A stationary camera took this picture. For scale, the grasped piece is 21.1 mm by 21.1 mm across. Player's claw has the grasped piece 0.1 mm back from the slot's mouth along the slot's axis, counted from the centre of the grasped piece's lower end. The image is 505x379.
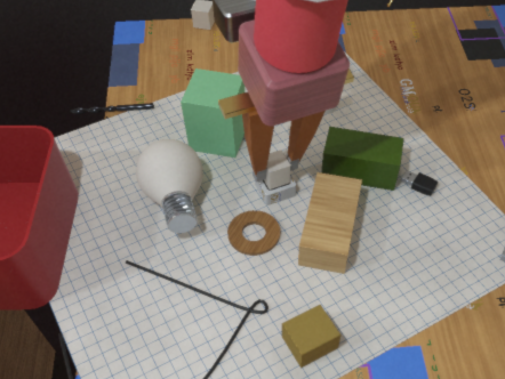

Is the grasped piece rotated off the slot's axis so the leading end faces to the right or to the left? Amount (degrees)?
0 degrees
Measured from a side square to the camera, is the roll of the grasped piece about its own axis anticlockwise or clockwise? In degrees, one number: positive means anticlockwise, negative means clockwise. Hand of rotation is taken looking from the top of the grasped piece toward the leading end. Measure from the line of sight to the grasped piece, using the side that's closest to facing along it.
23
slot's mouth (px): [275, 178]
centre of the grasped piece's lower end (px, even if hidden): [275, 178]
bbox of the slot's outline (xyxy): [259, 166, 290, 190]
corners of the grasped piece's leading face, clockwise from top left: [261, 174], [281, 167], [289, 182], [269, 189]
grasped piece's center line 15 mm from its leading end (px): [275, 167]
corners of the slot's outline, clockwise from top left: [259, 173], [281, 166], [290, 183], [268, 190]
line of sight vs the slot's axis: 41 degrees
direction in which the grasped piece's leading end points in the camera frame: [-0.02, 0.56, 0.83]
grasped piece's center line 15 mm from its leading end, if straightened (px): [275, 167]
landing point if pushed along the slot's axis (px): [275, 178]
